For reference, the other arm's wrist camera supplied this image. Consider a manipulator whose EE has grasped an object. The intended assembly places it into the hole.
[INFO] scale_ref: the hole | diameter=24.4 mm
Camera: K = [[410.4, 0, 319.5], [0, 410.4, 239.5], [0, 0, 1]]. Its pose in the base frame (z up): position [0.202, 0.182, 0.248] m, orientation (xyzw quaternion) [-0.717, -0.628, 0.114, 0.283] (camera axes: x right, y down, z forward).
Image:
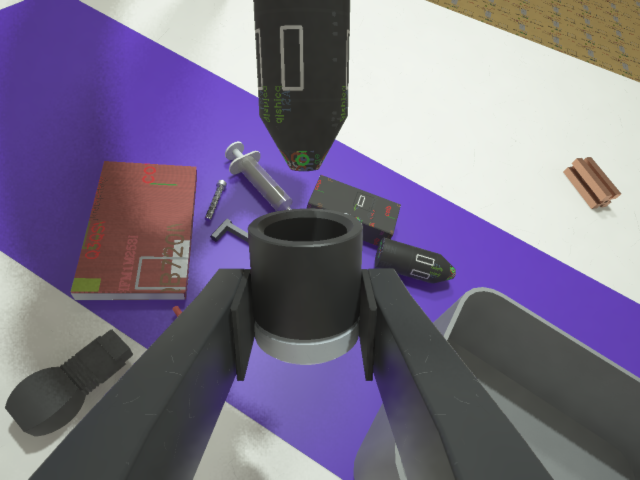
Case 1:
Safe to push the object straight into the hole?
Yes. It's lined up and straight, so push it straight in.
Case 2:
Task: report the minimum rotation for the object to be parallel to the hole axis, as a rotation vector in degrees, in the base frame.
[0, 0, 0]
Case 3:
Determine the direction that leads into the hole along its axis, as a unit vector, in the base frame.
[0.60, 0.05, -0.80]
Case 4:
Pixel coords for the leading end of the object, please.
[304, 168]
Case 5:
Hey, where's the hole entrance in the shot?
[305, 224]
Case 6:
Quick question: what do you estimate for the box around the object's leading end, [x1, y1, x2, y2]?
[289, 165, 319, 171]
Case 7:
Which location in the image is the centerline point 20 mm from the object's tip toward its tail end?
[303, 91]
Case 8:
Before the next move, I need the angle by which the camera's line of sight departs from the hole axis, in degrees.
71°
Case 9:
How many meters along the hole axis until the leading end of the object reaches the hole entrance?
0.0164 m
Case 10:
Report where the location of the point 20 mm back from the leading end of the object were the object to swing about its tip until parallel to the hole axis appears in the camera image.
[303, 91]
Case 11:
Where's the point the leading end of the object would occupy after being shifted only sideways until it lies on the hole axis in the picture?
[304, 168]
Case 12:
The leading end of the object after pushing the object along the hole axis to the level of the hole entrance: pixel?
[305, 224]
